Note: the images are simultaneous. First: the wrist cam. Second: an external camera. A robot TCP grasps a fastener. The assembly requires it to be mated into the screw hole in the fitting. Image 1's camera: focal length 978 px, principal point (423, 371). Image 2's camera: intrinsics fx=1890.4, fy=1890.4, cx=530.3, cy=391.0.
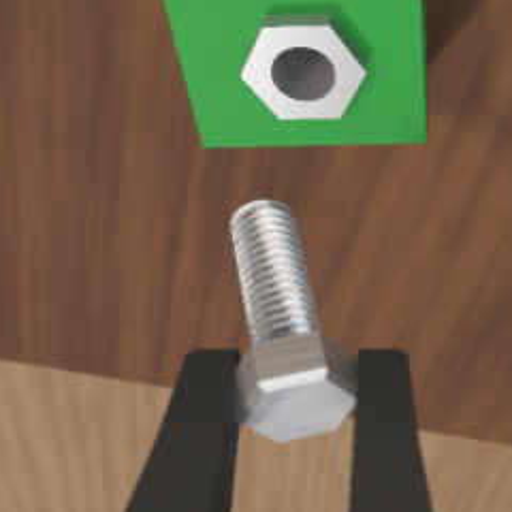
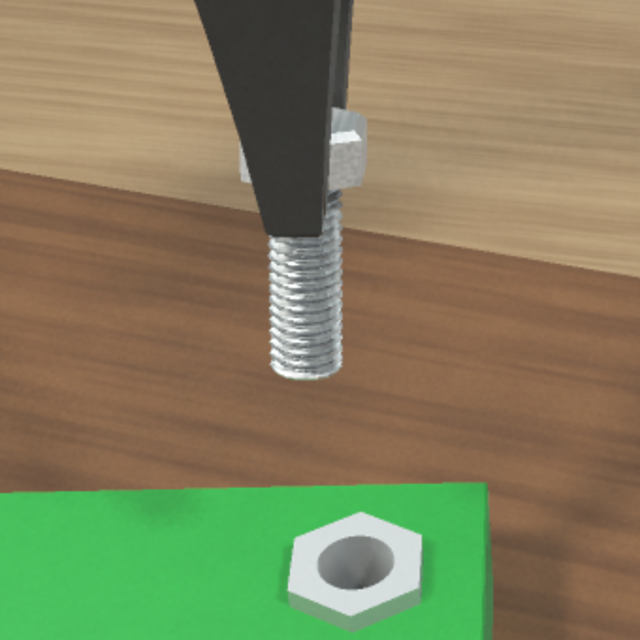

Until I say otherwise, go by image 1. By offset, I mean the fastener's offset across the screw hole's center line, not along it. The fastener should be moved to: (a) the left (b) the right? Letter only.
b
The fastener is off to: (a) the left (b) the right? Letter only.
a
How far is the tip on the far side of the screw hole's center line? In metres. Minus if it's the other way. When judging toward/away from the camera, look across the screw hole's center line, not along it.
-0.0019
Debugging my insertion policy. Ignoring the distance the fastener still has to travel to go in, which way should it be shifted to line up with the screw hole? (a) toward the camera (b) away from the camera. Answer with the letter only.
b
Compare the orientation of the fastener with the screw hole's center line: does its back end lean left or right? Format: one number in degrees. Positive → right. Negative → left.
+14.2
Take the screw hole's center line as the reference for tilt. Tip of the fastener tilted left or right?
Left
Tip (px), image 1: (262, 220)
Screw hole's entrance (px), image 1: (303, 74)
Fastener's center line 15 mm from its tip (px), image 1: (281, 316)
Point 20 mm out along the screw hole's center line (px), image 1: (292, 168)
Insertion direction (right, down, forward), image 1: [0.00, -0.80, 0.60]
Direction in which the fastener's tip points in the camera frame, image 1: [-0.24, -0.81, 0.53]
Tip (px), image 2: (306, 366)
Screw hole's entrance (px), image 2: (355, 562)
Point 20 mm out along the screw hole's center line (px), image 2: (340, 436)
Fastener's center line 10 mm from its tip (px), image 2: (305, 282)
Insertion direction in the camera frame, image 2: [0.03, 0.78, 0.63]
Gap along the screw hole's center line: 0.0322 m
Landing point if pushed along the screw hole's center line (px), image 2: (333, 576)
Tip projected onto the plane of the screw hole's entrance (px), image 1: (284, 60)
